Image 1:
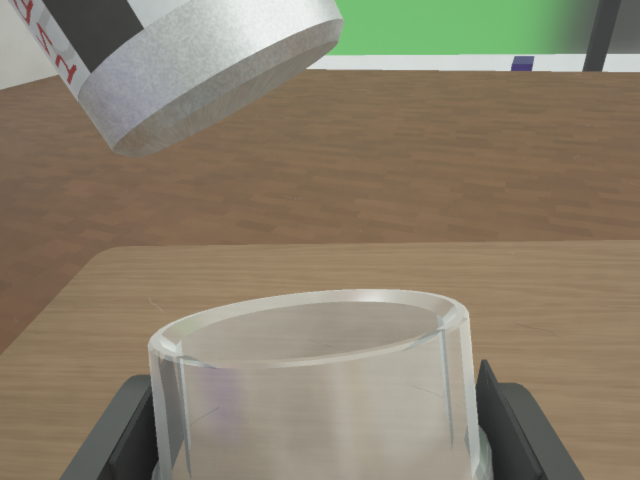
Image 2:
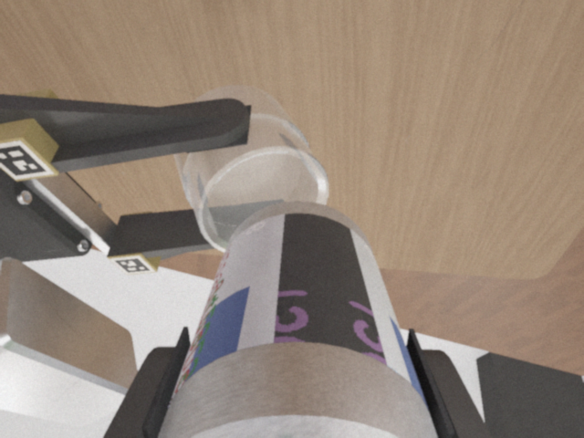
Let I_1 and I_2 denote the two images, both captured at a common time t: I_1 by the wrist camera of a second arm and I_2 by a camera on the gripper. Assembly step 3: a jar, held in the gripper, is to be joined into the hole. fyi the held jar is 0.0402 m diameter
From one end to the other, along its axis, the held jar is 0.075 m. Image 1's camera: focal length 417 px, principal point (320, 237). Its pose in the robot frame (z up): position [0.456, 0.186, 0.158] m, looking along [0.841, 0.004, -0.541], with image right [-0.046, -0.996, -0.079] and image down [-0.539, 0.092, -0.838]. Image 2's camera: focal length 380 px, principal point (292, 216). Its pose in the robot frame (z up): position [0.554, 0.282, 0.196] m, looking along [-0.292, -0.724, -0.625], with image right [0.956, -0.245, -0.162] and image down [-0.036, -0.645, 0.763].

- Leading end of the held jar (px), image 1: (237, 101)
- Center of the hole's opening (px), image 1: (309, 314)
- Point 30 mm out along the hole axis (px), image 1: (292, 127)
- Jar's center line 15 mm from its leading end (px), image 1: (184, 8)
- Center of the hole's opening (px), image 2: (267, 207)
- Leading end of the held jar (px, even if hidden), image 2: (298, 266)
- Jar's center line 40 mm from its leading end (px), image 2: (297, 386)
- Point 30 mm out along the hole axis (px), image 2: (298, 269)
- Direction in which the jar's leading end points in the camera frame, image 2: [0.02, -0.41, 0.91]
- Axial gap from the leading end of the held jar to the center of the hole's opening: 34.9 mm
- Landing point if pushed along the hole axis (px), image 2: (259, 191)
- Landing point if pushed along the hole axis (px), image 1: (258, 318)

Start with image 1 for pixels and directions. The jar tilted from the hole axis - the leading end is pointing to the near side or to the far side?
Far side

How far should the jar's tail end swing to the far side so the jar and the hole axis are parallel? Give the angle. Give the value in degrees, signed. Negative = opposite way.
14

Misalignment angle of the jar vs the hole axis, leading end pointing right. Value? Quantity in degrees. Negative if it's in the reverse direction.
25

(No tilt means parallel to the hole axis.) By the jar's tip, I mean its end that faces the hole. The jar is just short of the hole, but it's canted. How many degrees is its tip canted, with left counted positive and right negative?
-25°

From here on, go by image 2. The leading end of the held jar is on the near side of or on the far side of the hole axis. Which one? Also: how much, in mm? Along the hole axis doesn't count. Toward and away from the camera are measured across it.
Near side, 8.3 mm

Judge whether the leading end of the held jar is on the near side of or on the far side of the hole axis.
Near side
